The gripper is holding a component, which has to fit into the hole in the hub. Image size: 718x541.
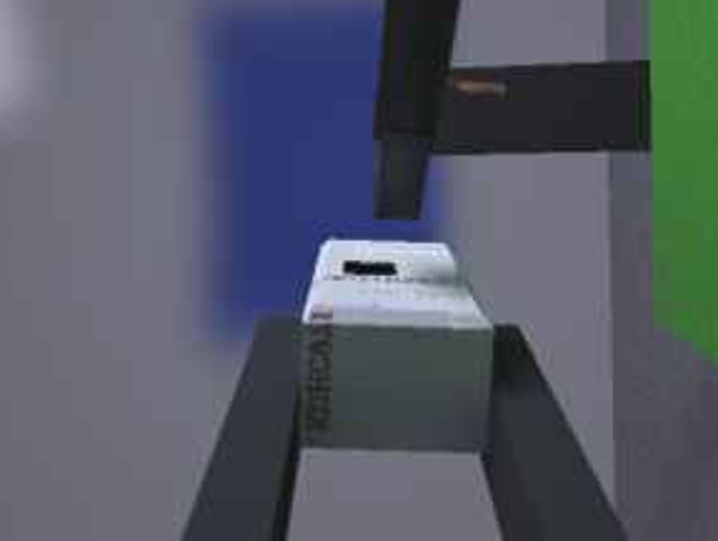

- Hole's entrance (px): (369, 268)
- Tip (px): (395, 205)
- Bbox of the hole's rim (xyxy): [344, 261, 396, 275]
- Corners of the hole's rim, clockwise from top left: (345, 261), (393, 262), (396, 275), (344, 273)
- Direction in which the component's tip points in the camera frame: [-0.08, 0.79, 0.60]
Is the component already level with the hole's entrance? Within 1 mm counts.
No
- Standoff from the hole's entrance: 10 mm
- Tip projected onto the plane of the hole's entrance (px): (392, 267)
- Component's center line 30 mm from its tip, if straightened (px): (403, 22)
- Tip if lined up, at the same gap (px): (372, 206)
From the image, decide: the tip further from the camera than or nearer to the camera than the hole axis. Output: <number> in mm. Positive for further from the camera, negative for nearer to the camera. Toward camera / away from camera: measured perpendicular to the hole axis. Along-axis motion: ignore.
1
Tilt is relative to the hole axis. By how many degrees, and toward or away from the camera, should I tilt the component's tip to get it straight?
30 degrees, toward the camera.
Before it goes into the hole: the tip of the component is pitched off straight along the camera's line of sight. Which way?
Away from the lens
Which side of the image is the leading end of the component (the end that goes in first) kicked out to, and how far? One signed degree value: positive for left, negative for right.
3°
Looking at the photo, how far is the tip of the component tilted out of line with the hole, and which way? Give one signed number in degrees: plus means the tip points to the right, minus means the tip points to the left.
-3°
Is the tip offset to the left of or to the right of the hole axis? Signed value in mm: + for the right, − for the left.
4
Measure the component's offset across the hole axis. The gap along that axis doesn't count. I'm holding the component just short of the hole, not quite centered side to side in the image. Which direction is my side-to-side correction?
Leftward.
